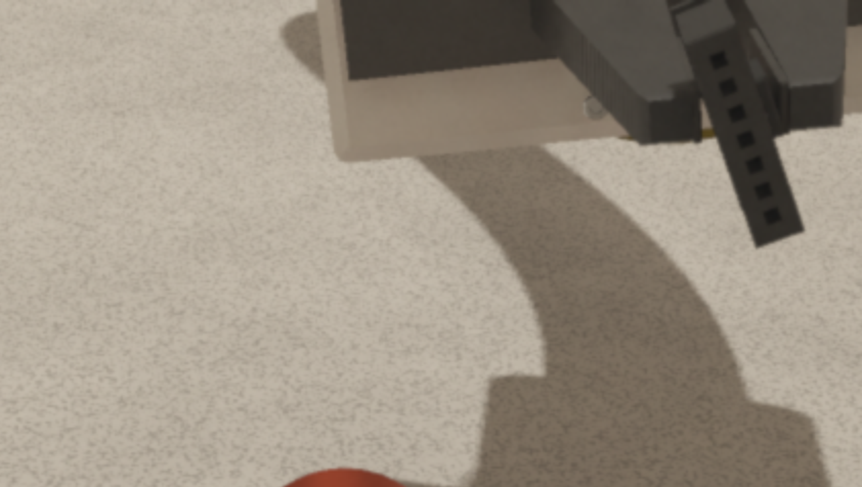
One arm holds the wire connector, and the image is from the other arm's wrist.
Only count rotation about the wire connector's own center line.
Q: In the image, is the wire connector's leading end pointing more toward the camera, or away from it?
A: Toward
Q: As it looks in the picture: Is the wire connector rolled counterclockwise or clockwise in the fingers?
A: Counterclockwise
